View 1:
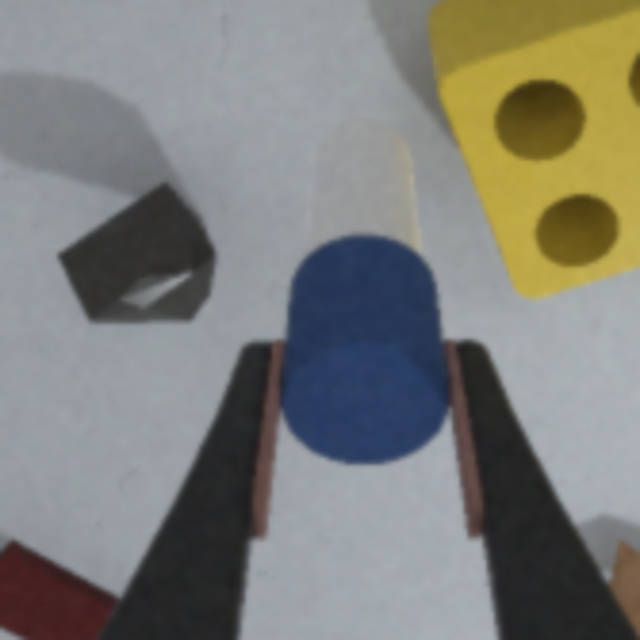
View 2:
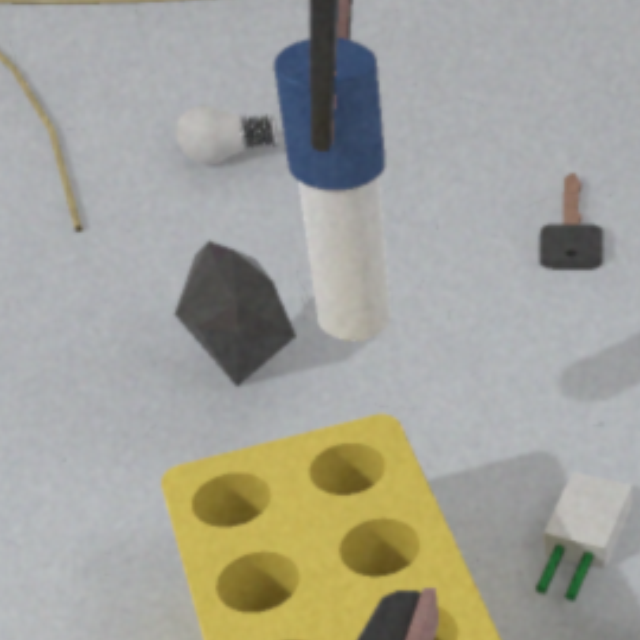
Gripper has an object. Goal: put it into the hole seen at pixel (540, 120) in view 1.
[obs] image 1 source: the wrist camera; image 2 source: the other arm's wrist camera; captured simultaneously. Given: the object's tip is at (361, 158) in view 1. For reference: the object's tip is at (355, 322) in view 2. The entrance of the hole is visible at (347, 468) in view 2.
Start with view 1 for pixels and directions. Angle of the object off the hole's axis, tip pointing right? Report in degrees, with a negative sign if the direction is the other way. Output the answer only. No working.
-0.7

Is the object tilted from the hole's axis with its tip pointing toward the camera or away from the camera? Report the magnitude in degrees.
away, 1.9 degrees

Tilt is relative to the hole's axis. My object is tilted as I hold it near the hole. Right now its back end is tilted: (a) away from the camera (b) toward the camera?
b

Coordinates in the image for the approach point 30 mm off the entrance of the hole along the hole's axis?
(565, 197)

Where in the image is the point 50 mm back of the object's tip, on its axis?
(363, 314)

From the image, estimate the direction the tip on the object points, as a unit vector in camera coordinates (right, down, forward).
[0.02, -0.57, 0.82]

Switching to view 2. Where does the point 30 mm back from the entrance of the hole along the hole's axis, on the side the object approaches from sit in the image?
(330, 373)

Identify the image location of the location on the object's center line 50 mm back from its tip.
(335, 146)

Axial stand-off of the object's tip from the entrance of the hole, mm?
16.8 mm

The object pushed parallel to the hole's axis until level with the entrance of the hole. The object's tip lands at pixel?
(363, 374)

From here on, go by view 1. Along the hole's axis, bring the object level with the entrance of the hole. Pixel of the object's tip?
(360, 118)
